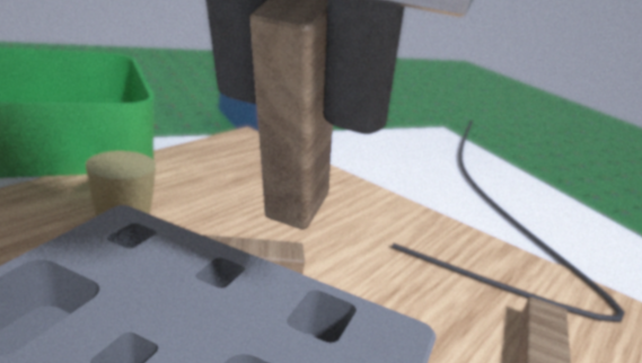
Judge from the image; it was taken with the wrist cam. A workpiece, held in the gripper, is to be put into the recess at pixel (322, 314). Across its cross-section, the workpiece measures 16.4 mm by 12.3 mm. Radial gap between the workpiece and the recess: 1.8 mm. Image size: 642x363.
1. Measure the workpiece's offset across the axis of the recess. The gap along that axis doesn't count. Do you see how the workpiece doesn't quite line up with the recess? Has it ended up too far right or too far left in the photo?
It's ended up too far left.
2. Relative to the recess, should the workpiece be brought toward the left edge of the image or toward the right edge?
It should be brought toward the right edge.
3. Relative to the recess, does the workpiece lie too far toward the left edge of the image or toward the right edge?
It lies too far toward the left edge.
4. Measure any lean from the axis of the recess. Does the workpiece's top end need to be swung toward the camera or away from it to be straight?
The top end needs to be swung away from the camera.
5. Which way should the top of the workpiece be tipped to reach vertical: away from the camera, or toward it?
away
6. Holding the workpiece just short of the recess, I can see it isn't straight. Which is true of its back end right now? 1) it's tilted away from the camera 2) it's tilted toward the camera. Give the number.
2
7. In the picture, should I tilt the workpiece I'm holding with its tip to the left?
Yes
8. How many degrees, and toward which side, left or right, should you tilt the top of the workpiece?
5 degrees, right
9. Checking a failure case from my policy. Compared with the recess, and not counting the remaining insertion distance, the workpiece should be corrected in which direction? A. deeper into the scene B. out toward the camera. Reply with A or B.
B
